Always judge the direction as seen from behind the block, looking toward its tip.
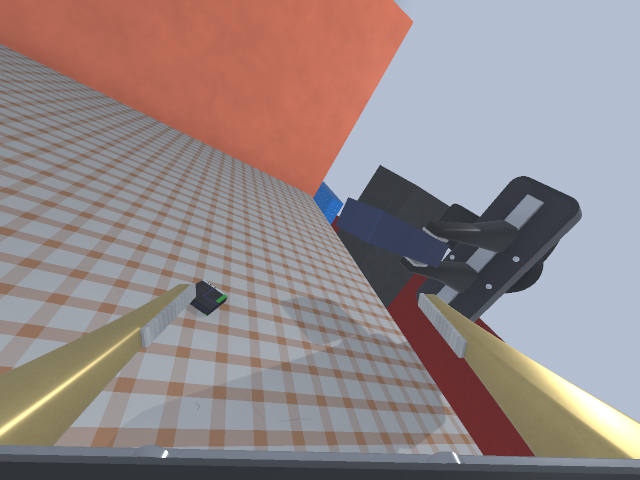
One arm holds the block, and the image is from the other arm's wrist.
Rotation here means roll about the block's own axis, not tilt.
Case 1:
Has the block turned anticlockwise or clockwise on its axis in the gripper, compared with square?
clockwise
